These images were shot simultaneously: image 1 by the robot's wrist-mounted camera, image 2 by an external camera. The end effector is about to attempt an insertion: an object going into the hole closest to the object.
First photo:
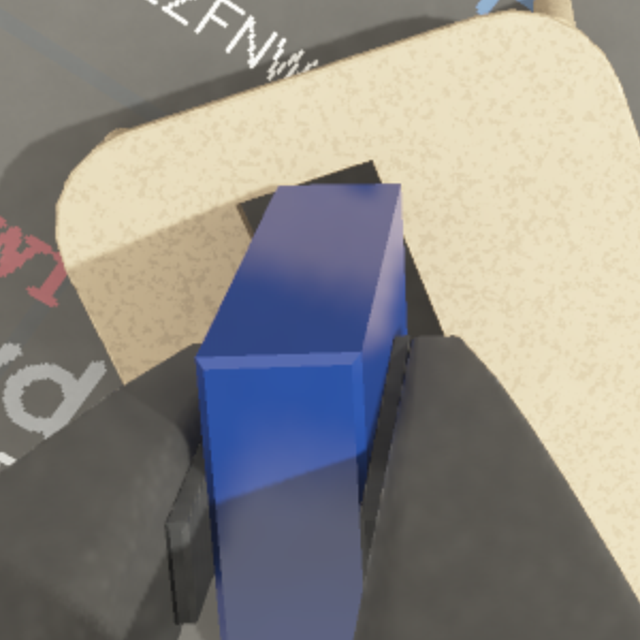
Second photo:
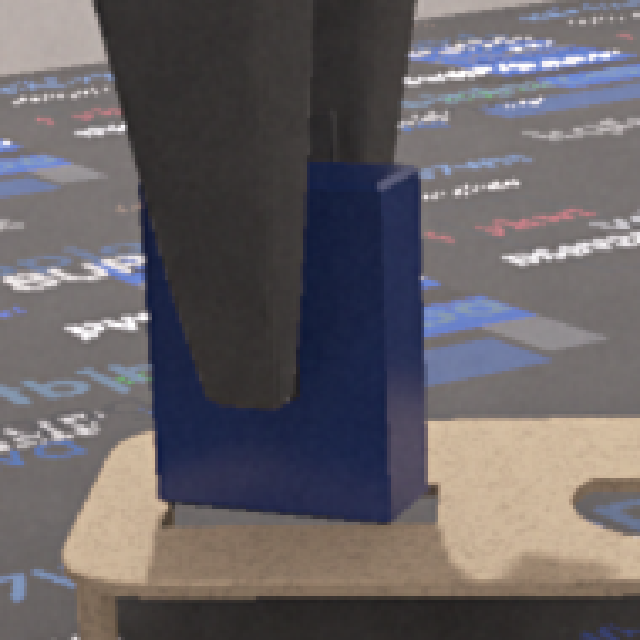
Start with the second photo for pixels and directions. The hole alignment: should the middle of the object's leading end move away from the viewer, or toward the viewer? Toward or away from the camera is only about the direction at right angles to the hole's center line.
away
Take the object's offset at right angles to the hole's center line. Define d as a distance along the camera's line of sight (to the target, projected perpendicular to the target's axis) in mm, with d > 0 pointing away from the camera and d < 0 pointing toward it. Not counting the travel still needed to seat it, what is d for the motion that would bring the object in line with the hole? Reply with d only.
1.0
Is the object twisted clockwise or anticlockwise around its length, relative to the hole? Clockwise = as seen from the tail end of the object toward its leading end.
clockwise
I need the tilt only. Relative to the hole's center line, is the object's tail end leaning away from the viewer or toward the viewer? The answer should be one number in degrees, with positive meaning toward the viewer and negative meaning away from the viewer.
0
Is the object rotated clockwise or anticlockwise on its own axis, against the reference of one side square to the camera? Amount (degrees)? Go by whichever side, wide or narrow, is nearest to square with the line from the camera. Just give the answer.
clockwise, 24°
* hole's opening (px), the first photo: [361, 315]
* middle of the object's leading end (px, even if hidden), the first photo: [347, 314]
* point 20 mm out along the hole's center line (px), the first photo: [341, 394]
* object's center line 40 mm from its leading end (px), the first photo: [298, 497]
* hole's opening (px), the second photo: [302, 504]
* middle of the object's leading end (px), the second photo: [292, 499]
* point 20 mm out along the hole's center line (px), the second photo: [296, 362]
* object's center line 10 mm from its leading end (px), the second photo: [289, 429]
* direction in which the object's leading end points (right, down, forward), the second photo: [0.07, 0.96, 0.28]
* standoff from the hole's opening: 1.1 mm
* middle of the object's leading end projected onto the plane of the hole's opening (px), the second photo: [292, 507]
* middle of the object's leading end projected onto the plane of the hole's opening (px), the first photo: [348, 310]
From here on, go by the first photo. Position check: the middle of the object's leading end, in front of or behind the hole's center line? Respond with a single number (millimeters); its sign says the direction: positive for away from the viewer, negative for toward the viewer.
-0.3
